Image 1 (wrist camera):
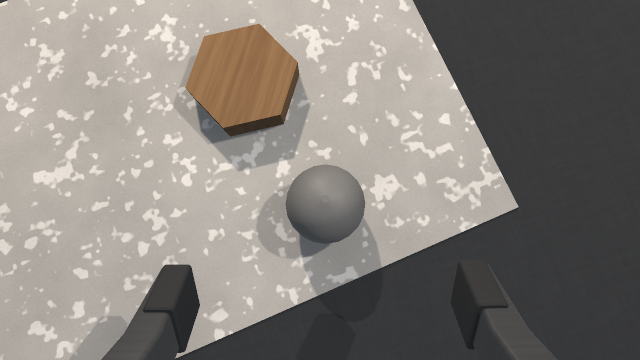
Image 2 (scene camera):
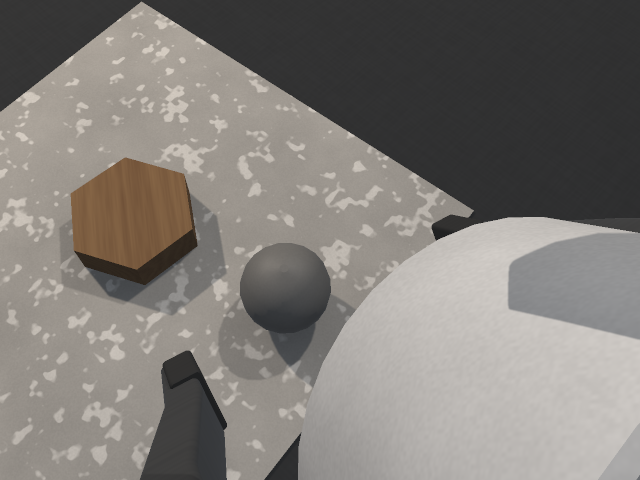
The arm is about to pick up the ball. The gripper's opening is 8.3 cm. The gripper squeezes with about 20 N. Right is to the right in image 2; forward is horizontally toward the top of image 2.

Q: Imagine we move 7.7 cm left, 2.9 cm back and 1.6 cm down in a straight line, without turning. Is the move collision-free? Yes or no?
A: Yes
